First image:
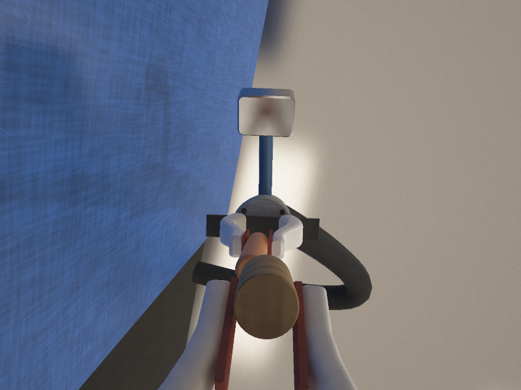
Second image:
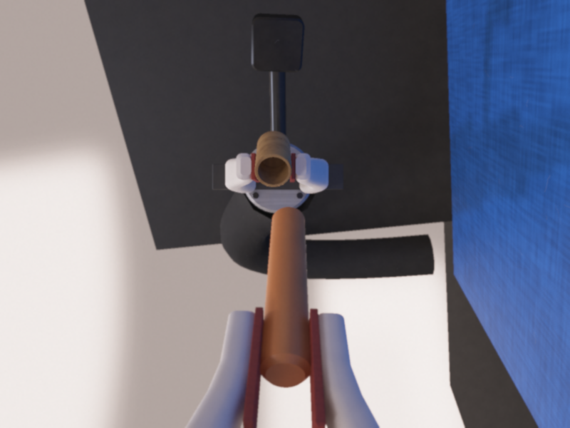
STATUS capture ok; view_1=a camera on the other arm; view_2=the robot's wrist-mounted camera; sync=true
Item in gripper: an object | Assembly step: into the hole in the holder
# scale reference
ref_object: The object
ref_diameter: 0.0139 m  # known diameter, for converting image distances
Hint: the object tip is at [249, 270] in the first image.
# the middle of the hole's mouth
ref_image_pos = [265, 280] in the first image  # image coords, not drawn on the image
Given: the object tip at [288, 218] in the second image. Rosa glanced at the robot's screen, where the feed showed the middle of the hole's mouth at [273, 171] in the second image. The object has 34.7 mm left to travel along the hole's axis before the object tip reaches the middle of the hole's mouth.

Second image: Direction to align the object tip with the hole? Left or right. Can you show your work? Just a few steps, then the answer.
Tip at [288, 218], hole at [273, 171]
Gap along the axis ≈ 34.7 mm
Pushed straight in, it lands at [286, 179]
Its miss has a component of 13.4 px right
Scale that way ≈ 2.0 px/mm
Offset = 13.4 / 2.0 = 6.7 mm
Answer: left

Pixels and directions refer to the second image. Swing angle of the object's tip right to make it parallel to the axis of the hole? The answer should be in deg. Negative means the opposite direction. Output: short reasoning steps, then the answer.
Tip at [288, 218]
50 mm back along its center line: [286, 304]
If it were straight, that would be at [292, 307]
The difference has a component of 5.5 px left
At about 3.1 px/mm, that's 5.5 / 3.1 = 1.8 mm
Its rear end leans asin(1.8 / 50) = 2° that way, so its tip points right
Answer: -2

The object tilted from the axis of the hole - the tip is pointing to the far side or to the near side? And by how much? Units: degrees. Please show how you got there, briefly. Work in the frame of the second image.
If it were straight, the object would be seen about 35° from end-on
It's seen about 33° from end-on
Its rear end leans 35 - 33 = 2° to the near side, so its tip points to the far side
Answer: 2 degrees to the far side

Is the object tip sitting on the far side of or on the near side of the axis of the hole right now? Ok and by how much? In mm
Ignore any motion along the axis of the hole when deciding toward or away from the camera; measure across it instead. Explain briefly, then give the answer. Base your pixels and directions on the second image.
The second image: tip at [288, 218], hole at [273, 171]
The first image: tip at [249, 270], hole at [265, 280]
Let g be the gap along the axis, d the offset away from the second image's camera, and s the offset to the right in the second image
s ≈ 6.7 mm
In the second image it looks 20.2 mm out along the axis: 0.47 g + 0.88 d - 0.03 s = 20.2
In the first image it looks 4.5 mm out along the axis: 0.24 g - 0.97 d + 0.08 s = 4.5
Solving: g = 34.9 mm, d = 4.5 mm
Answer: 4.5 mm to the far side
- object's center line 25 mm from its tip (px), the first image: [253, 258]
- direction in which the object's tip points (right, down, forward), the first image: [-0.05, 0.01, -1.00]
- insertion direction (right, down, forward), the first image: [-0.01, -0.01, -1.00]
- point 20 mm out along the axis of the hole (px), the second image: [272, 191]
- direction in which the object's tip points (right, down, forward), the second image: [0.02, -0.52, 0.85]
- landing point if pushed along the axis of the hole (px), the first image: [246, 291]
